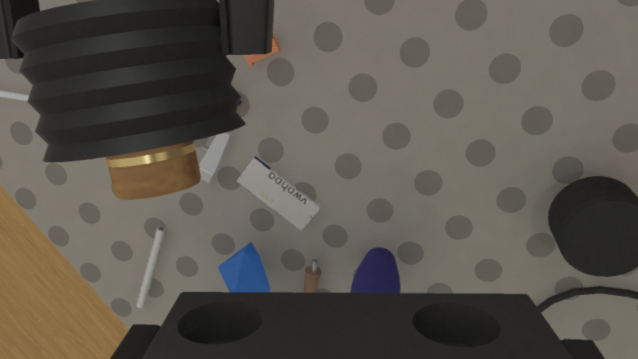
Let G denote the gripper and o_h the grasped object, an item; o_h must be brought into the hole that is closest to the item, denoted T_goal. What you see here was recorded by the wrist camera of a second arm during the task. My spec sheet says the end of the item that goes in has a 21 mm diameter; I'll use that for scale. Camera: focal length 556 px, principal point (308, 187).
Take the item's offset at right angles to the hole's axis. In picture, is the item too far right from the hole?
No
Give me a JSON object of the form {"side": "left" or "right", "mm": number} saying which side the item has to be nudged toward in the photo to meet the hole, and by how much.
{"side": "right", "mm": 12}
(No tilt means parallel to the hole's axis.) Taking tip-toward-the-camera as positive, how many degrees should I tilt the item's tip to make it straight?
-5 degrees
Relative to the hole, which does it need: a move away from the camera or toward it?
toward
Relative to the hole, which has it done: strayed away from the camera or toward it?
away
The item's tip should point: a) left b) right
a
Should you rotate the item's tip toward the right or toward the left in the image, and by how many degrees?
Toward the left, 7°
